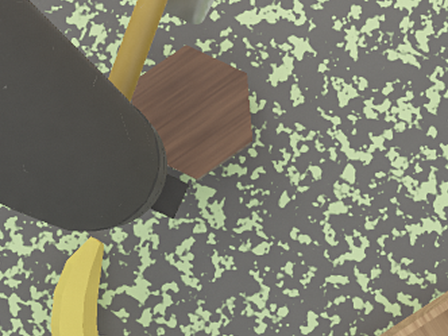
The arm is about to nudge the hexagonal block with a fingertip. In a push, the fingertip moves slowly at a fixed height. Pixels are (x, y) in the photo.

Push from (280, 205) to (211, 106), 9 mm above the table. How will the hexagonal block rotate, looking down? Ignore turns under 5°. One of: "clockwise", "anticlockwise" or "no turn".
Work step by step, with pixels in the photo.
In the photo, it goes mostly up.
The center of mass is at (192, 114).
The push's line passes right of the center of mass.
Pushing up, right of the center of mass, turns it counterclockwise.
Answer: anticlockwise
